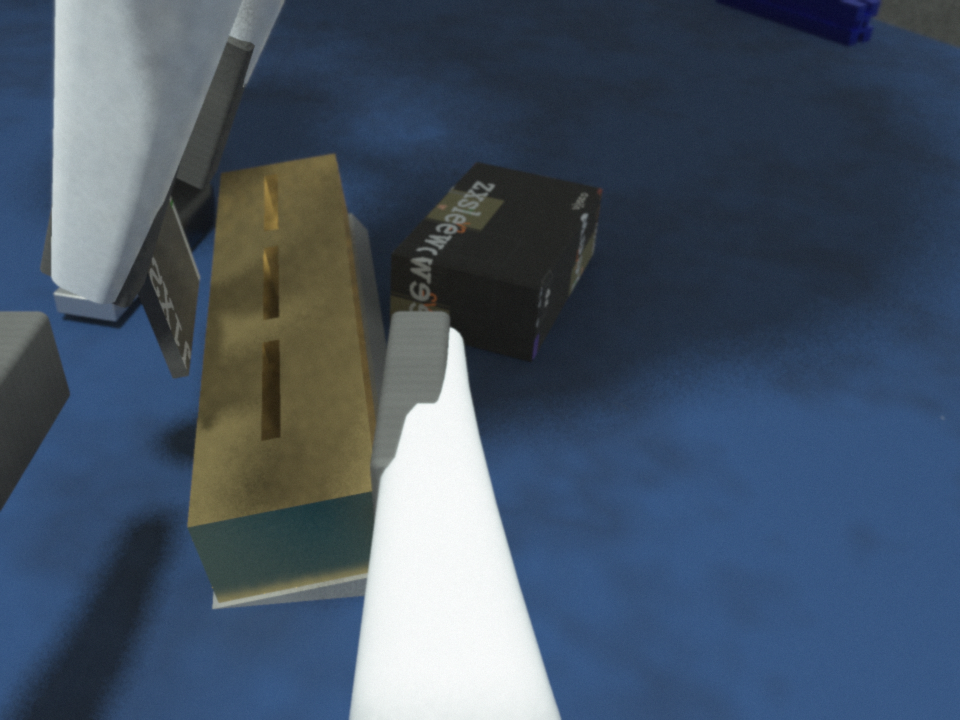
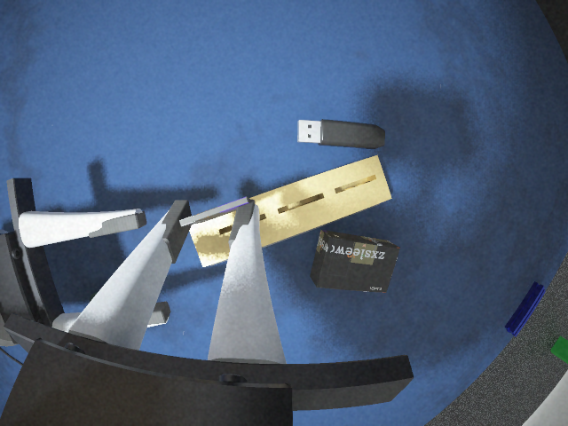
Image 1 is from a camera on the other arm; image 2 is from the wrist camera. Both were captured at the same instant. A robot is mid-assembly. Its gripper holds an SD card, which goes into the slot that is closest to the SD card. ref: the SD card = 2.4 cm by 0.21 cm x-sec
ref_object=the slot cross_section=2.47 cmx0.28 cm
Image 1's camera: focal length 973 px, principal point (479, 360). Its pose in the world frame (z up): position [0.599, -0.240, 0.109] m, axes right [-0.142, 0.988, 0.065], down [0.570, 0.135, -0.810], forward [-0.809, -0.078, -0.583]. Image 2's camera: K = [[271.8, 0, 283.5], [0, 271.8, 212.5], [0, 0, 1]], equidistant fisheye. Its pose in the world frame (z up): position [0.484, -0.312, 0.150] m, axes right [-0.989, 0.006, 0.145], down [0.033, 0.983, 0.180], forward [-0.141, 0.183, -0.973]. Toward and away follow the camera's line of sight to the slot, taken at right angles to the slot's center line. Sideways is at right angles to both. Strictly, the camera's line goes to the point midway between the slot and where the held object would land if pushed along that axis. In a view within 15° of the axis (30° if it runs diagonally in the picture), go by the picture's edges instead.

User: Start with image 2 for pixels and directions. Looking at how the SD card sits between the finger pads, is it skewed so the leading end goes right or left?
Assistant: left

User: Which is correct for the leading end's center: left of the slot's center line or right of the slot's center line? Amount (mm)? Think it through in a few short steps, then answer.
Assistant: Leading end at (227, 211), slot at (242, 224)
Gap along the axis ≈ 15.6 mm
Pushed straight in, it lands at (230, 211)
Its miss has a component of 11.5 px left
Scale that way ≈ 2.0 px/mm
Offset = 11.5 / 2.0 = 5.8 mm
Answer: left, 5.8 mm

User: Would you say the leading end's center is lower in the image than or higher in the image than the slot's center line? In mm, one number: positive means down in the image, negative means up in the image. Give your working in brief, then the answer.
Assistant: Leading end at (227, 211), slot at (242, 224)
Gap along the axis ≈ 15.6 mm
Pushed straight in, it lands at (230, 211)
Its miss has a component of 13.1 px up in the image
Scale that way ≈ 2.01 px/mm
Offset = 13.1 / 2.01 = 6.5 mm
Answer: -6.5

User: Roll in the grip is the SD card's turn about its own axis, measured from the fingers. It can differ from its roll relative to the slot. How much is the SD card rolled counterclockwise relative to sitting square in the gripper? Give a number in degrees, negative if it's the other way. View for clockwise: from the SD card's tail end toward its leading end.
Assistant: 19

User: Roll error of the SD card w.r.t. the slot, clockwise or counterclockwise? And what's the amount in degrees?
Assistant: 0°

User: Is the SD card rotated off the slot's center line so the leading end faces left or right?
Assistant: right
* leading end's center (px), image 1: (187, 325)
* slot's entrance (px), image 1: (271, 386)
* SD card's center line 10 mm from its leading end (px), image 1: (164, 265)
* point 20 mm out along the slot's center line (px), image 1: (237, 276)
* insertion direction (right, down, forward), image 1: [0.10, 0.79, 0.60]
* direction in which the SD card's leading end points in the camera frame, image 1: [0.12, 0.77, 0.62]
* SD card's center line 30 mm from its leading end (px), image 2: (213, 211)
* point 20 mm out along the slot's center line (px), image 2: (239, 226)
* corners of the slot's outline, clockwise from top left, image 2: (218, 229), (264, 213), (266, 218), (220, 234)
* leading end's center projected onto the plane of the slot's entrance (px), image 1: (217, 410)
